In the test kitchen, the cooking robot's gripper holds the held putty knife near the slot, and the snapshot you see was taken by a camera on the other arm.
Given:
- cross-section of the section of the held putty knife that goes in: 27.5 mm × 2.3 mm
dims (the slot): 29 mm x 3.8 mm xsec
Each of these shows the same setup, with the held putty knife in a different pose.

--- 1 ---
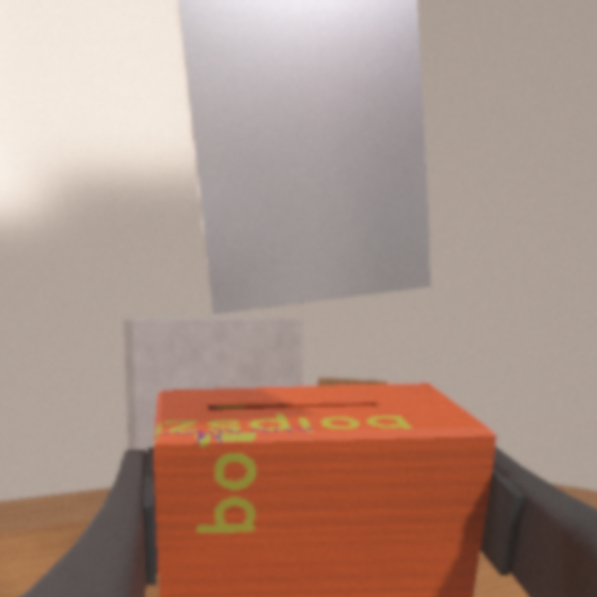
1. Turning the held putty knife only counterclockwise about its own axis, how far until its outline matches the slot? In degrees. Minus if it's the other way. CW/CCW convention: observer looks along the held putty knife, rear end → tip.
-5
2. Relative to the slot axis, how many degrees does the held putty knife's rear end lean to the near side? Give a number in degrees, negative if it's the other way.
-9
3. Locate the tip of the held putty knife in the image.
[321, 300]
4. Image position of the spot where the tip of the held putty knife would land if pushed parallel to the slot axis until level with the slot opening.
[314, 461]

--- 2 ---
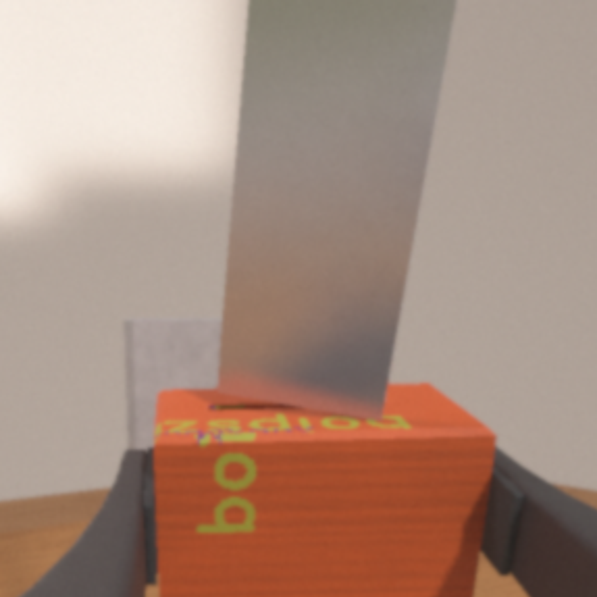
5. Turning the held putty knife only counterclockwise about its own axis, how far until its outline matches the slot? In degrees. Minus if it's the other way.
23
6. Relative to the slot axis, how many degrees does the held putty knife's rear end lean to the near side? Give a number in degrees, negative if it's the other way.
1
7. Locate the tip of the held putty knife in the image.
[297, 405]
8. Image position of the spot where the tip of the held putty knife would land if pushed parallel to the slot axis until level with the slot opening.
[296, 413]

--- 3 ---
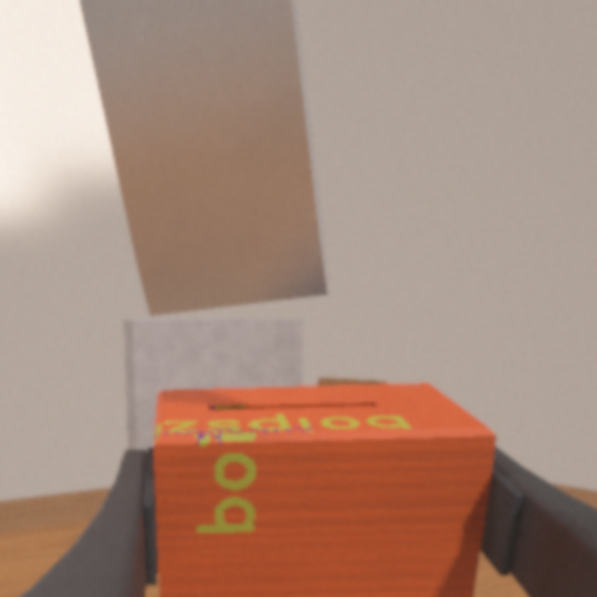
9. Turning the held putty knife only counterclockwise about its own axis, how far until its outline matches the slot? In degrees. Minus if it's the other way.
25
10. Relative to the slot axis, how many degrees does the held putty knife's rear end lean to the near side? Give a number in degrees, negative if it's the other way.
3
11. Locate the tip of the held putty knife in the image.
[235, 305]
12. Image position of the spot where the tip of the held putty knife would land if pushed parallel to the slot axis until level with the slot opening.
[234, 430]

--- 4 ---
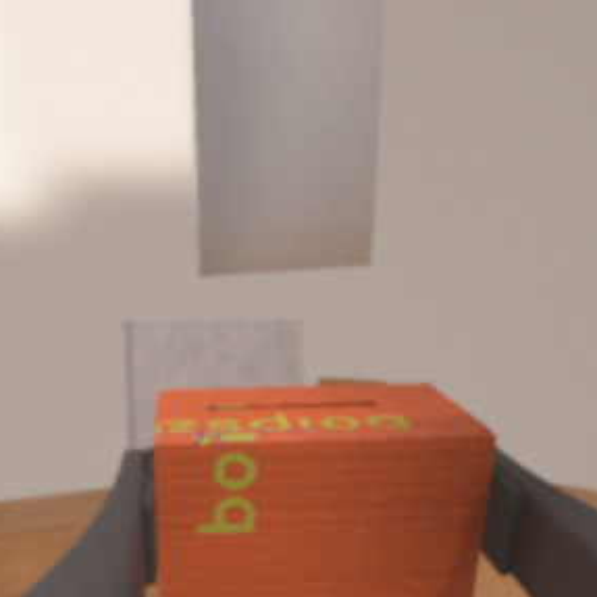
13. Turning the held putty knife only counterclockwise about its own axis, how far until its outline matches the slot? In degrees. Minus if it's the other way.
-13
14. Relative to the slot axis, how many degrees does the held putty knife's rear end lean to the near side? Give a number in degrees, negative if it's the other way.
-1
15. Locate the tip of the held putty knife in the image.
[286, 270]
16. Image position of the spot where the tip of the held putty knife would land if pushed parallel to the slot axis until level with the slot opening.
[281, 415]

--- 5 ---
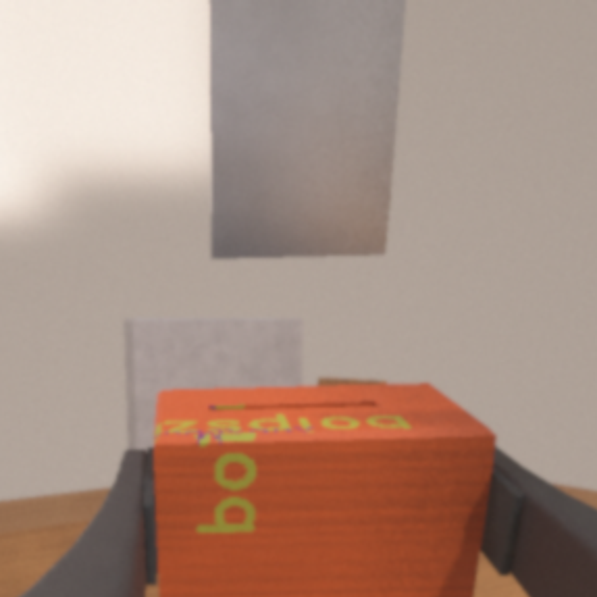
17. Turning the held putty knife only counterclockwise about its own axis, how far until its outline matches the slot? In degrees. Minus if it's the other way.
0
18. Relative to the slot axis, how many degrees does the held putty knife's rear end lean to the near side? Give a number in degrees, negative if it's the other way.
0
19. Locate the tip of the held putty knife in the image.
[297, 256]
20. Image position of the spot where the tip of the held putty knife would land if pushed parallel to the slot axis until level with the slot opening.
[292, 405]

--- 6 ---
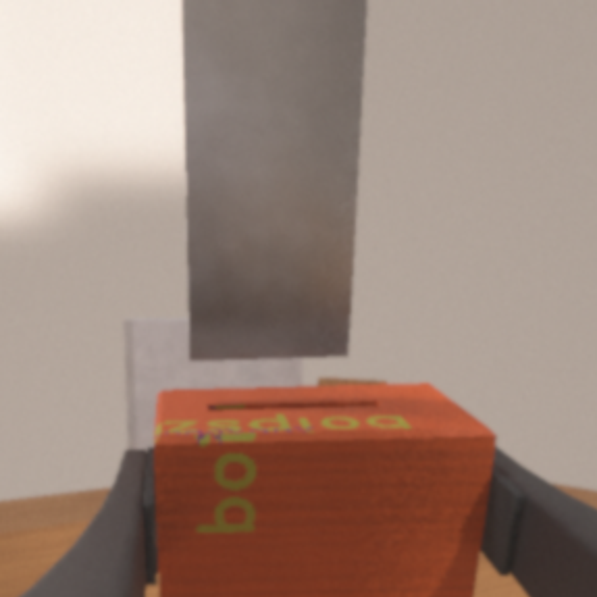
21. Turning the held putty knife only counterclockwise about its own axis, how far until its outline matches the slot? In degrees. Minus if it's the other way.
-1
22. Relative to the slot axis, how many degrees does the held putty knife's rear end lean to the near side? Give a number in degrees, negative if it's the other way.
-2
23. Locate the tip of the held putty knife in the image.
[268, 358]
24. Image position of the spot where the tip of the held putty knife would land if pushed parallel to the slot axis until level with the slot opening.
[267, 398]

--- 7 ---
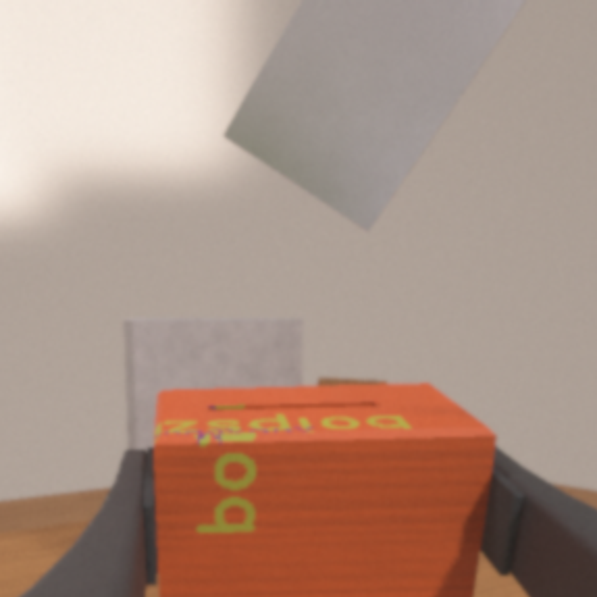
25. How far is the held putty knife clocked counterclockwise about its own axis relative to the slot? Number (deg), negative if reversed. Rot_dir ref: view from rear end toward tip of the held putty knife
-18
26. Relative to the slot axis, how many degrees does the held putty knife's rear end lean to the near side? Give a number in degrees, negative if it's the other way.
-9
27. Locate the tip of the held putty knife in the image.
[295, 183]
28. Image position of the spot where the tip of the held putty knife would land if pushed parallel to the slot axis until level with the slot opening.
[288, 401]
